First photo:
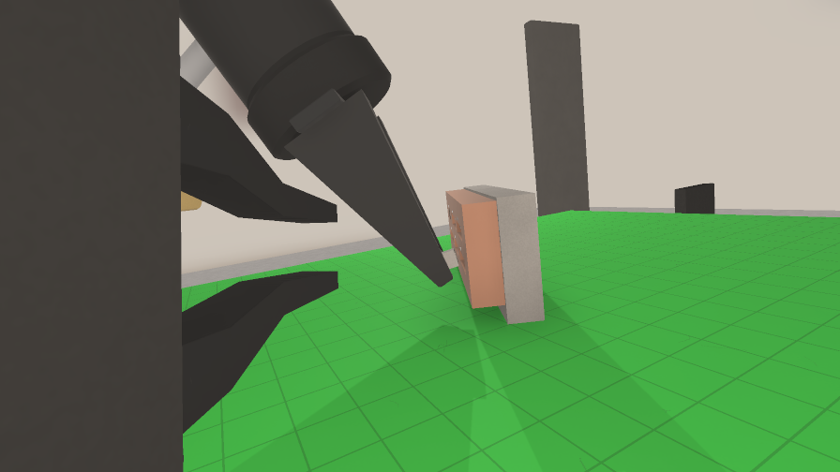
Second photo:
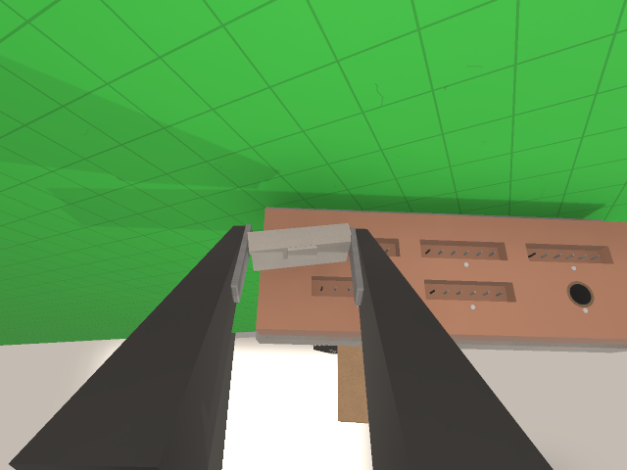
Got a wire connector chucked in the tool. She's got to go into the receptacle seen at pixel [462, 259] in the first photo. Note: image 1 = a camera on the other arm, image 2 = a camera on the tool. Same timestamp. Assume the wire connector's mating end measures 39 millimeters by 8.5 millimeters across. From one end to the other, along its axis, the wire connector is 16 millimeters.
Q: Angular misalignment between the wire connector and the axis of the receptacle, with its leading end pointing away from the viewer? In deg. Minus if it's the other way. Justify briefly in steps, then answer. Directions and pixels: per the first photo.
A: If it were straight, the wire connector would be seen about 87° from end-on
It's seen about 91° from end-on
Its tail end leans 91 - 87 = 4° away from the viewer, so its leading end points toward the viewer
So: -4
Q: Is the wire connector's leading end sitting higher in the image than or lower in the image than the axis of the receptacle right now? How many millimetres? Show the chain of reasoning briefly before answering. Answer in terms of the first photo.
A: Leading end at (456, 256), receptacle at (462, 259)
Gap along the axis ≈ 4.7 mm
Pushed straight in, it lands at (464, 255)
Its miss has a component of 4.5 px toward the top of the picture
Scale that way ≈ 1.7 px/mm
Offset = 4.5 / 1.7 = 2.6 mm
So: 2.6 mm higher
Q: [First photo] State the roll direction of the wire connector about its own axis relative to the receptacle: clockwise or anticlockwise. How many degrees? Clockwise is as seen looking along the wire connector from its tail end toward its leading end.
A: 10° anticlockwise
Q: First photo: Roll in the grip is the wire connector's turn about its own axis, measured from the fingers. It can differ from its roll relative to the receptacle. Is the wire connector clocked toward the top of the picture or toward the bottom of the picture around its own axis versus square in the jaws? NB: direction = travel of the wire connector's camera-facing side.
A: Up
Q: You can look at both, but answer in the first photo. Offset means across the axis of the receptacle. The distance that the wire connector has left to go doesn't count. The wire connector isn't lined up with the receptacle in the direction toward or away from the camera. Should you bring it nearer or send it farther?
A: Farther
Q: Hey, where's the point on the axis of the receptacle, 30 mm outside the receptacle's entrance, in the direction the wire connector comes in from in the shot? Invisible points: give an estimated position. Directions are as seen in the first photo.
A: (414, 265)
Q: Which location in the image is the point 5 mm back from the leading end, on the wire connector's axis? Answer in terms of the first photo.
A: (447, 258)
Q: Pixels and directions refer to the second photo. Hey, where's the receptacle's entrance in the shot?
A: (356, 246)
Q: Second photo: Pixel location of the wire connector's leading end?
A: (299, 257)
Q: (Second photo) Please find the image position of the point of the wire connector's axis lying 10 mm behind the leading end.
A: (300, 244)
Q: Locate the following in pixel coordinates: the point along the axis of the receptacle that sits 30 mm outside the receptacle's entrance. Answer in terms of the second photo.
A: (368, 216)
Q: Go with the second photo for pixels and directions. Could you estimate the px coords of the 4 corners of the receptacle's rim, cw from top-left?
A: (312, 235), (398, 238), (400, 256), (312, 253)
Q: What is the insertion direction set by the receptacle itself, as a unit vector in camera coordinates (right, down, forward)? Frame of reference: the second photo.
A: [-0.04, 0.38, 0.92]
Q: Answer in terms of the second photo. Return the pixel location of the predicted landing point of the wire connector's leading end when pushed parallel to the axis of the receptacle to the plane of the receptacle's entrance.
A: (299, 261)
